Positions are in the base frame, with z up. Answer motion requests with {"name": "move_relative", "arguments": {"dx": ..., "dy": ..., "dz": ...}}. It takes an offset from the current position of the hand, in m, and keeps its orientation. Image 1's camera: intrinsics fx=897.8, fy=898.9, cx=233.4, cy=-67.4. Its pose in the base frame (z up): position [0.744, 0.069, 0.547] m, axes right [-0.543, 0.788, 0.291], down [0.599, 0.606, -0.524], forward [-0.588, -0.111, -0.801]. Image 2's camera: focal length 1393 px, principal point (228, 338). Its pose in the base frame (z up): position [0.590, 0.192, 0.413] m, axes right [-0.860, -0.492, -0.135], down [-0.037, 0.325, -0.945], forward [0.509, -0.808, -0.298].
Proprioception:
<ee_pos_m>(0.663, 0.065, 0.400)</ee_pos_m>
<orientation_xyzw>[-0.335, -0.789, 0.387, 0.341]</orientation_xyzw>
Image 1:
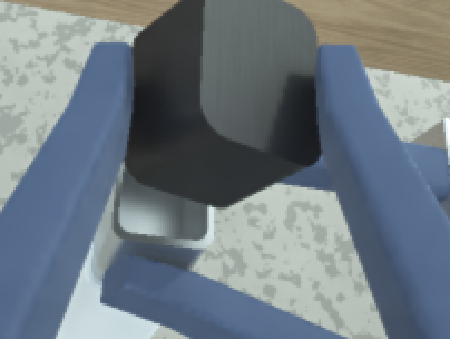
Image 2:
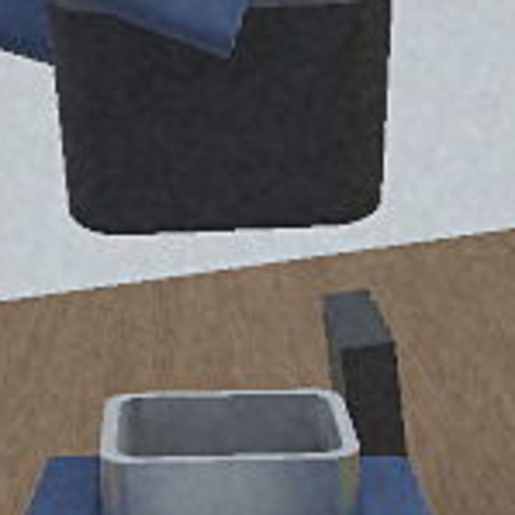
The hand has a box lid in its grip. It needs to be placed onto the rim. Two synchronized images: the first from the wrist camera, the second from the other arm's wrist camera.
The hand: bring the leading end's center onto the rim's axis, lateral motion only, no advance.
{"name": "move_relative", "arguments": {"dx": -0.002, "dy": 0.003, "dz": 0.000}}
